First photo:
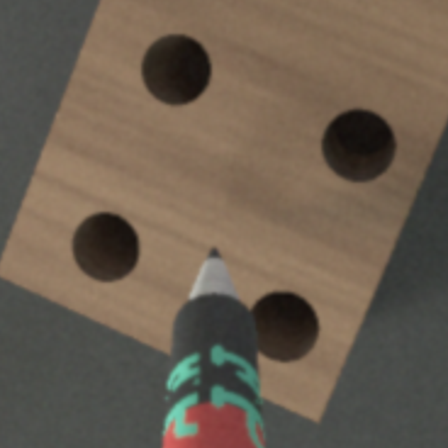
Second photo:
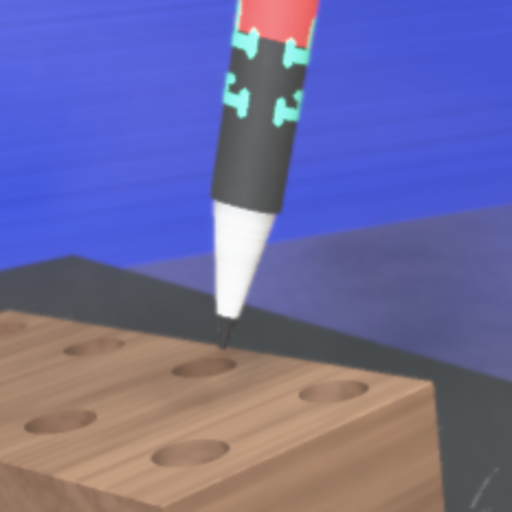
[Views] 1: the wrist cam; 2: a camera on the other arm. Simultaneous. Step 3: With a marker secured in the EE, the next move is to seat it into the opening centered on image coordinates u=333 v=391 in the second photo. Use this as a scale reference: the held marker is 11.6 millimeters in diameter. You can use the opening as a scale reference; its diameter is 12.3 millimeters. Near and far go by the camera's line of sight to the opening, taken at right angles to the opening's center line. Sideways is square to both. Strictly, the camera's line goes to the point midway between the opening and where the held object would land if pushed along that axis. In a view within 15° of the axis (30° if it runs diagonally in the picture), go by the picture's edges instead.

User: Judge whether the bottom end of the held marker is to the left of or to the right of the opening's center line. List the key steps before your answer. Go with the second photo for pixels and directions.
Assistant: Leading end at [222, 349], opening at [333, 391]
Gap along the axis ≈ 10.4 mm
Pushed straight in, it lands at [232, 408]
Its miss has a component of 102.8 px to the left
Scale that way ≈ 5.82 px/mm
Offset = 102.8 / 5.82 = 17.7 mm
=> Left

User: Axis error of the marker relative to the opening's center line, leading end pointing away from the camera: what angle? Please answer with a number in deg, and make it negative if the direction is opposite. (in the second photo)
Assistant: -1

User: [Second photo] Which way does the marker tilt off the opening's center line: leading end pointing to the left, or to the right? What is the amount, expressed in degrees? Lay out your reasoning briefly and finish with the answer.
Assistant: Leading end at [222, 349]
50 mm back along its center line: [275, 23]
If it were straight, that would be at [165, 14]
The difference has a component of 106.8 px to the right
At about 6.74 px/mm, that's 106.8 / 6.74 = 15.8 mm
Its rear end leans asin(15.8 / 50) = 18° that way, so its leading end points to the left
=> Left, 18 degrees

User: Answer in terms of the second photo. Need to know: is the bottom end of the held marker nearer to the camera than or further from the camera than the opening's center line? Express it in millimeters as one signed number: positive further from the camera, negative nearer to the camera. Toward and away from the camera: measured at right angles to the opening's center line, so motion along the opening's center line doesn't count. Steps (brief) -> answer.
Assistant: The second photo: leading end at [222, 349], opening at [333, 391]
The first photo: leading end at [214, 250], opening at [283, 326]
Let g be the gap along the axis, d the offset away from the second photo's camera, and s the offset to the right in the second photo
s ≈ -17.7 mm
In the second photo it looks 8.9 mm out along the axis: 0.96 g + 0.3 d + 0.01 s = 8.9
In the first photo it looks -7.3 mm out along the axis: 0.29 g - 0.67 d + 0.69 s = -7.3
Solving: g = 10.3 mm, d = -2.9 mm
=> -2.9

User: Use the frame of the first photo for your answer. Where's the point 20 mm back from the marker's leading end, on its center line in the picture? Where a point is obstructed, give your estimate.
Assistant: [214, 316]

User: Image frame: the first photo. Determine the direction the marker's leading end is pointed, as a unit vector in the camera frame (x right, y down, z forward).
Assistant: [0.00, -0.31, 0.95]

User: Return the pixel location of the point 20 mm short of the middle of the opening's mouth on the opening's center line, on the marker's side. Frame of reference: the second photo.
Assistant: [318, 274]

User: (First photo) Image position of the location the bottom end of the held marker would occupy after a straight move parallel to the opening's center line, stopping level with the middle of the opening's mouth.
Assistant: [224, 237]
